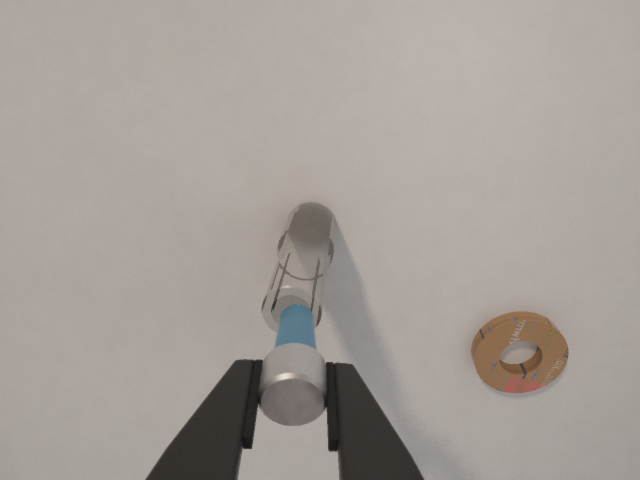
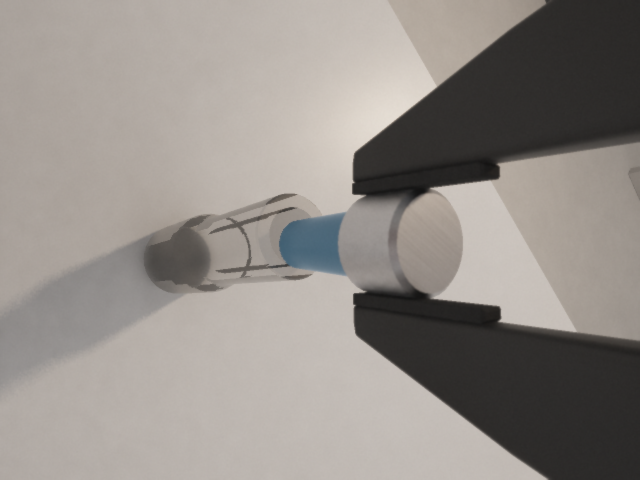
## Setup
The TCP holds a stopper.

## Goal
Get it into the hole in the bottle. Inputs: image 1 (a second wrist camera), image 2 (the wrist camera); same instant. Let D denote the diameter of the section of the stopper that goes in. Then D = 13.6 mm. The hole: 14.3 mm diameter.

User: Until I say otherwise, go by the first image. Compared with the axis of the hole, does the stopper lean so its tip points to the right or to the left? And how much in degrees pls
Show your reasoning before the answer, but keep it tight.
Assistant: Tip at [296, 318]
30 mm back along its center line: [293, 377]
If it were straight, that would be at [284, 376]
The difference has a component of 9.5 px to the right
At about 3.48 px/mm, that's 9.5 / 3.48 = 2.7 mm
Its tail end leans asin(2.7 / 30) = 5° that way, so its tip points to the left
So: 5° left
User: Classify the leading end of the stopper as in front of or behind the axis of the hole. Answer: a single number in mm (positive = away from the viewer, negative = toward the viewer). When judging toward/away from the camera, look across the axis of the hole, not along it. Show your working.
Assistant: The first image: tip at [296, 318], hole at [291, 312]
The second image: tip at [299, 244], hole at [294, 236]
Let g be the gap along the axis, d the offset away from the first image's camera, and s the offset to the right in the first image
s ≈ 2.3 mm
In the first image it looks 1.4 mm out along the axis: 0.56 g + 0.83 d - 0.01 s = 1.4
In the second image it looks 0.7 mm out along the axis: 0.57 g - 0.78 d - 0.25 s = 0.7
Solving: g = 2.4 mm, d = 0.1 mm
So: 0.1
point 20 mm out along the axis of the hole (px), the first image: [282, 348]
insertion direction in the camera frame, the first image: [0.07, -0.42, 0.90]
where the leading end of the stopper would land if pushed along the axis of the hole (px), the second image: [294, 245]
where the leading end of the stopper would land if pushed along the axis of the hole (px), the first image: [297, 314]
